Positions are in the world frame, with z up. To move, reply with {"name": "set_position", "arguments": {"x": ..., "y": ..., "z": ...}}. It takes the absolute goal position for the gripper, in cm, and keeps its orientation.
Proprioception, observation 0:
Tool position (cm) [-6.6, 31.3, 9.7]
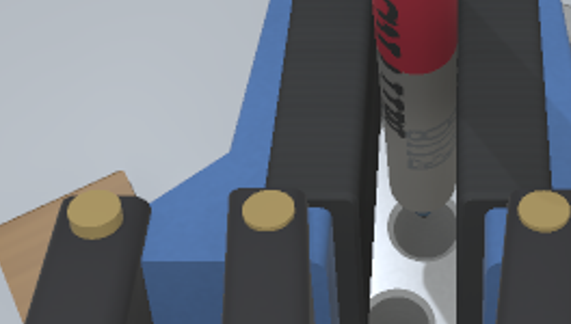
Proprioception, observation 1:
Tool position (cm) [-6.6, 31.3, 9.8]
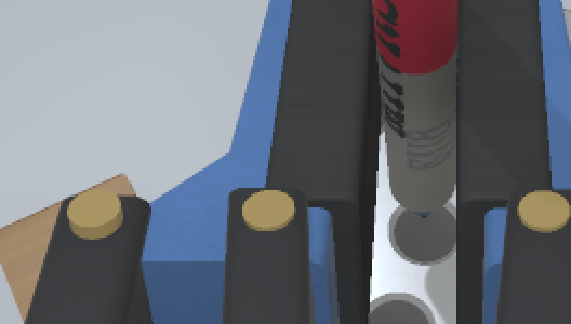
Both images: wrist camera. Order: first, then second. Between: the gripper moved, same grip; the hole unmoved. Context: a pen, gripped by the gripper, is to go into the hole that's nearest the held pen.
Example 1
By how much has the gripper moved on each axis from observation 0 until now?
[0.0, 0.0, 0.1]
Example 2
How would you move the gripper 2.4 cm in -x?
{"name": "set_position", "arguments": {"x": -9.0, "y": 31.3, "z": 9.8}}
